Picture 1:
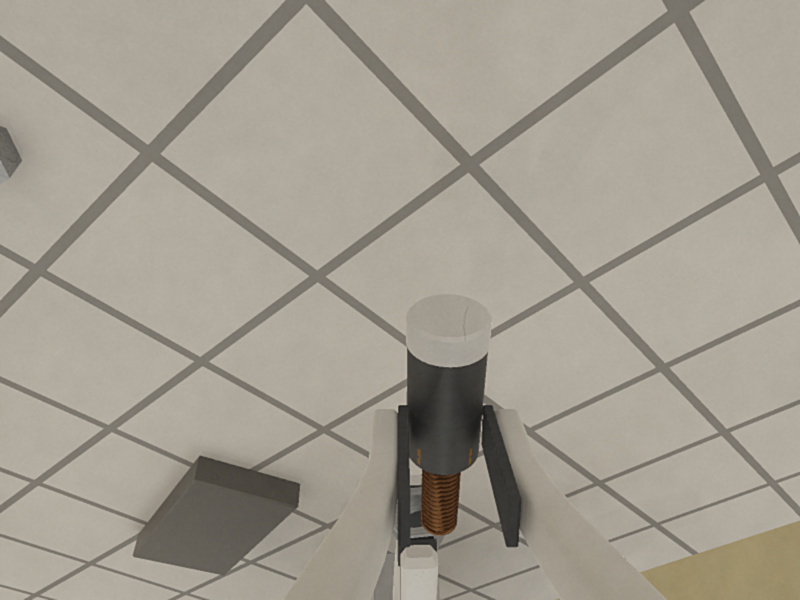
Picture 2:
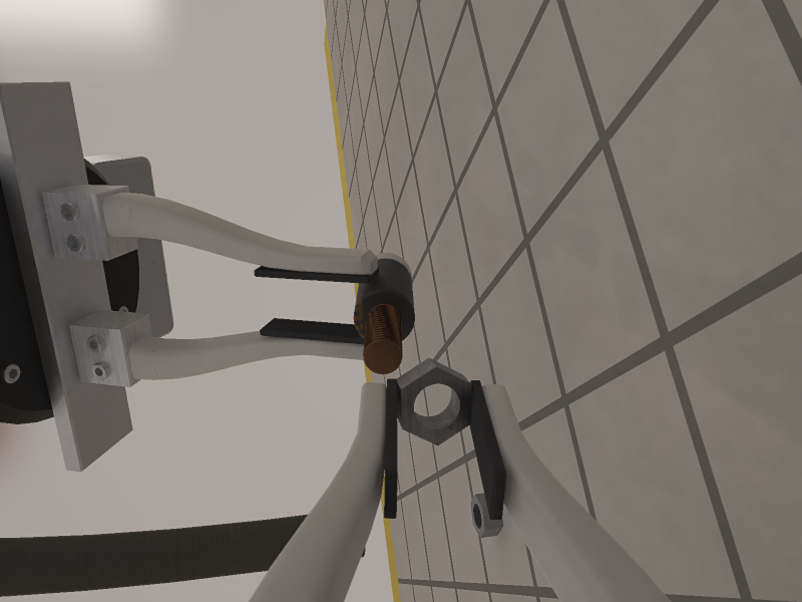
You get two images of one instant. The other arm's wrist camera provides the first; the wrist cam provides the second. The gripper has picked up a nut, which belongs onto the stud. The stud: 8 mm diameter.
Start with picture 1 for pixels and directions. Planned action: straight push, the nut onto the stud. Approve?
No. Tilt the nut's back end 10° to the left and 9° toward the viewer, pivoting on its leading end. Shift the nut 5 mm to the right and 9 mm toward the viewer. Then guide it straight on.
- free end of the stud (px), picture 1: (438, 521)
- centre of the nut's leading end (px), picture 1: (416, 511)
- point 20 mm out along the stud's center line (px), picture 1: (436, 578)
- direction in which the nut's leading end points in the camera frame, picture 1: [-0.18, -0.75, -0.64]
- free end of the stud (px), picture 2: (382, 357)
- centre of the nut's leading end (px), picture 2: (429, 395)
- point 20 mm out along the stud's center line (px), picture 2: (380, 407)
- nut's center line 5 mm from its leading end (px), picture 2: (434, 403)
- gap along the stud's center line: 7 mm
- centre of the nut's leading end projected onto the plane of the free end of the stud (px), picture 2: (427, 377)
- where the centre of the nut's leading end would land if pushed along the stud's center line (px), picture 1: (416, 488)

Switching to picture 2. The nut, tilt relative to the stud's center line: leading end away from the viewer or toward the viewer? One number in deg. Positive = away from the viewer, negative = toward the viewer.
10
